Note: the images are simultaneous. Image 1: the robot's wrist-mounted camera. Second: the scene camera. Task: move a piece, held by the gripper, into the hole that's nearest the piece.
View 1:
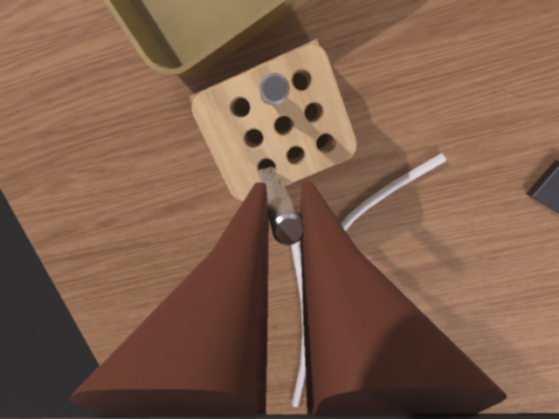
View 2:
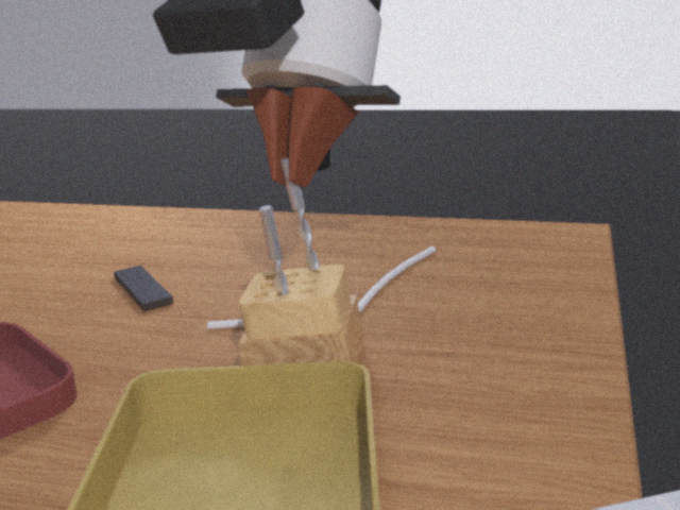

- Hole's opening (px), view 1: [267, 168]
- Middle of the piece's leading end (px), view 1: [267, 172]
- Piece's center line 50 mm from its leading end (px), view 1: [280, 206]
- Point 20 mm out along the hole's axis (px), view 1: [267, 178]
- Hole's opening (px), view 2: [313, 272]
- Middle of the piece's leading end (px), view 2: [314, 268]
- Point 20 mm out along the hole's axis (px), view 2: [307, 241]
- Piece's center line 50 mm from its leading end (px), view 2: [294, 189]
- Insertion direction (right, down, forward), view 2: [0.17, 0.92, 0.34]
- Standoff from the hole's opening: 2.2 mm
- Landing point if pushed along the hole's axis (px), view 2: [314, 271]
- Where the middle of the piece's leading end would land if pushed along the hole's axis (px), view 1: [267, 171]

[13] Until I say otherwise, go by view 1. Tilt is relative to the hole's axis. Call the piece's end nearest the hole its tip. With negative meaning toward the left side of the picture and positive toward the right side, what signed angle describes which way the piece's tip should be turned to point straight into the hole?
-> +4°

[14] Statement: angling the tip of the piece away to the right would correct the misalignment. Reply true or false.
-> true

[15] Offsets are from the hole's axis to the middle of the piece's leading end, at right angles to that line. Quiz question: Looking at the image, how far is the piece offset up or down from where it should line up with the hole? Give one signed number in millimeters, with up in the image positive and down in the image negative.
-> -1.4 mm

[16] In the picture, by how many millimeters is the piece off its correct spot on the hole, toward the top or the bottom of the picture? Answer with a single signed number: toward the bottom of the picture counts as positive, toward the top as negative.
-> +1.4 mm

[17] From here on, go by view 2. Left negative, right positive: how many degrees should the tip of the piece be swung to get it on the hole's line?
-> -3°

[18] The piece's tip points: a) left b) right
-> b
